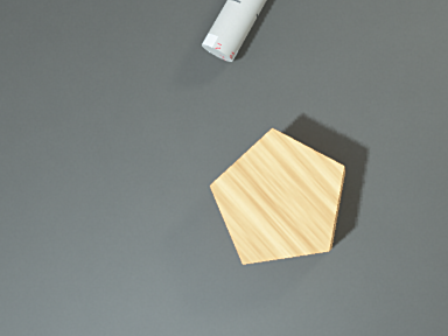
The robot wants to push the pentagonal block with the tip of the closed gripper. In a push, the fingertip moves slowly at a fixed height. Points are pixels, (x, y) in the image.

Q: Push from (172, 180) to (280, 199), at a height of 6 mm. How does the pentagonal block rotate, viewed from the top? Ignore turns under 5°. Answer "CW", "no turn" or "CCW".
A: no turn

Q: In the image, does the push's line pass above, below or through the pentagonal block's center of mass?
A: Through it

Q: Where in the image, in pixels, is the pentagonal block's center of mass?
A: (283, 199)

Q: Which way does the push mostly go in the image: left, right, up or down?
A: right
